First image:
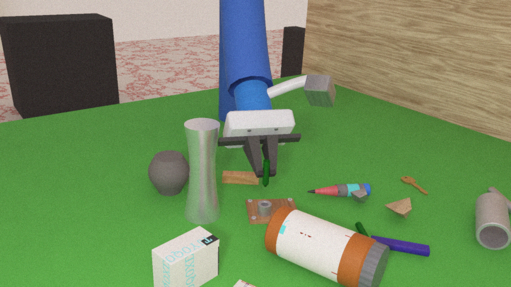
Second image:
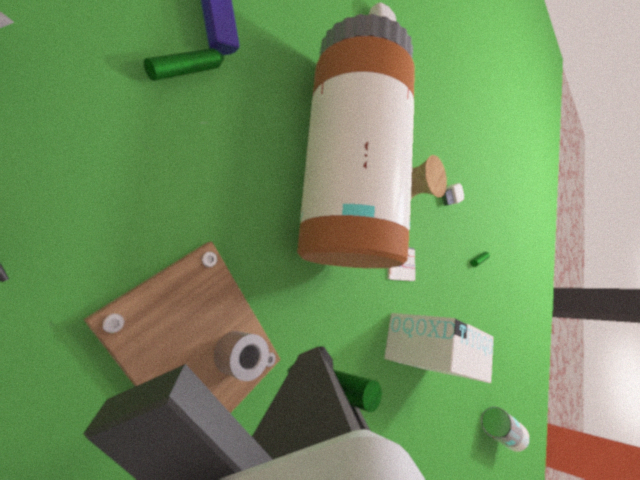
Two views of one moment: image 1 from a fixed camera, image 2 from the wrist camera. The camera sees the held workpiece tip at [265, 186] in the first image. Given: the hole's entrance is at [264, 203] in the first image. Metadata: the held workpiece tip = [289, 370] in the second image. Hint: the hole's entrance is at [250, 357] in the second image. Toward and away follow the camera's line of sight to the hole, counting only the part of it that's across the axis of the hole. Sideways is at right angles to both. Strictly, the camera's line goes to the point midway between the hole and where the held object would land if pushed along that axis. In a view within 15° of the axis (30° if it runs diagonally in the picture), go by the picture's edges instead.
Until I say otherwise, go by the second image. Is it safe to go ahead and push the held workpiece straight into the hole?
Yes. It's lined up and straight, so guide it straight in.
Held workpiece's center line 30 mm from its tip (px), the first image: [266, 164]
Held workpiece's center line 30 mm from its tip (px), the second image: [356, 391]
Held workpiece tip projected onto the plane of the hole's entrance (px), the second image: [250, 358]
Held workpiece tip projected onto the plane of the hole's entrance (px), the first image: [264, 203]
